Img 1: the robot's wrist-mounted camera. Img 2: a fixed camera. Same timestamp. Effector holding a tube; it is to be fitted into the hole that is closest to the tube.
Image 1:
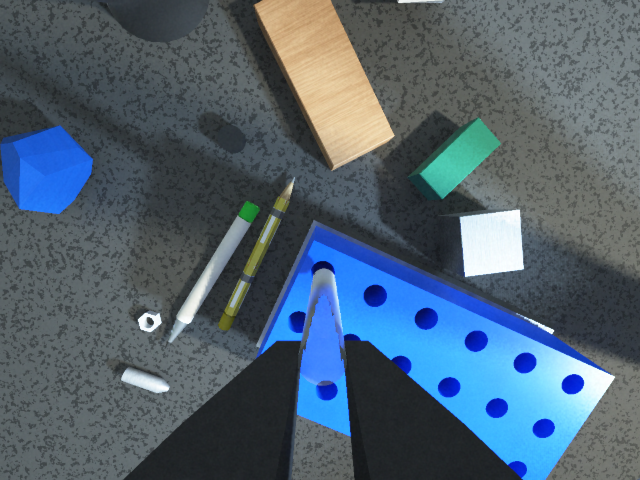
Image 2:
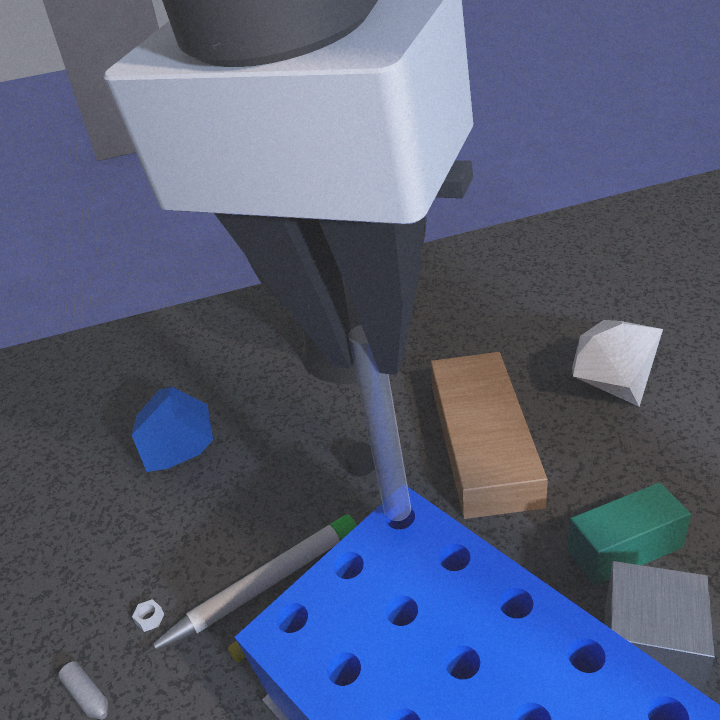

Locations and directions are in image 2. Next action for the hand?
Tilt the tube's tail end 2 degrees left and 5 degrees toward the camera, pivoting on its tip. Shift the tube 0.5 mm right and 1.9 mm away from the camera. Then push it straight in.
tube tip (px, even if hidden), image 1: [323, 279]
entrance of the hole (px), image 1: [322, 272]
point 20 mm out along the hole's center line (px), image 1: [322, 283]
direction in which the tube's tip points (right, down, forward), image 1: [0.02, -0.09, 1.00]
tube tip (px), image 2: [397, 511]
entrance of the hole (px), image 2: [400, 517]
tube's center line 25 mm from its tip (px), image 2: [390, 471]
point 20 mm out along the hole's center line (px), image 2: [393, 489]
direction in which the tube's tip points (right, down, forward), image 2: [0.16, 0.79, 0.59]
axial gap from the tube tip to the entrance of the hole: 7.0 mm
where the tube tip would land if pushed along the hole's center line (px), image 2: [400, 520]
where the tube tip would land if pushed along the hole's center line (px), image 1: [323, 275]
